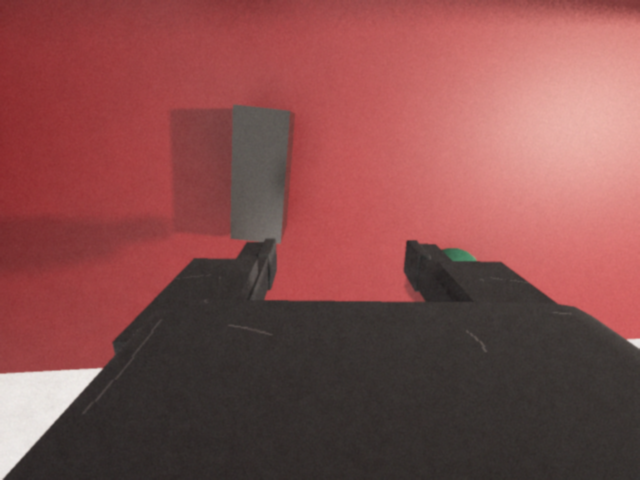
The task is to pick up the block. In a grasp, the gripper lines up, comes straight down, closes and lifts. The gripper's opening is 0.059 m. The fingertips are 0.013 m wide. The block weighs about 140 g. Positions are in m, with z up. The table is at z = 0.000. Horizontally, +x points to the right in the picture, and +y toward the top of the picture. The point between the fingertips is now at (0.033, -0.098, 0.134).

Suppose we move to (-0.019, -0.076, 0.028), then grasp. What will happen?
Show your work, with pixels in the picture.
Open fingertips: (223, 175) and (302, 176)
Their height above the table: 0.028 m
Way in: clear.
The fingers overlap it by 0.019 m from their tips.
Width at the pads: 0.038 m
Once gripped, the pads press on it about 5° from head-on.
Weight: about 140 g
Center of mass: (263, 174), 0.001 m horizontally from the middle of where it's gripped
The pads can hold that.
Answer: It's held firmly, and lifts cleanly.

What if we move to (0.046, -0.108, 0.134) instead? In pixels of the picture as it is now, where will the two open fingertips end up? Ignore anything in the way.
(304, 274) and (429, 275)

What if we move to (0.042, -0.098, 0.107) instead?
(299, 236) and (408, 238)
